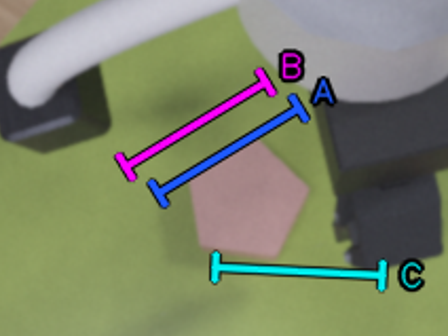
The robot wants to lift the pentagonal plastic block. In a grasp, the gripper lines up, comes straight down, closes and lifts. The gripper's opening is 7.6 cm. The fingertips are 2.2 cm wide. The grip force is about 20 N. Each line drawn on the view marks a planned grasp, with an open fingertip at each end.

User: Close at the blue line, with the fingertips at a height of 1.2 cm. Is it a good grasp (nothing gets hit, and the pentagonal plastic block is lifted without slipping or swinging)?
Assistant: Yes
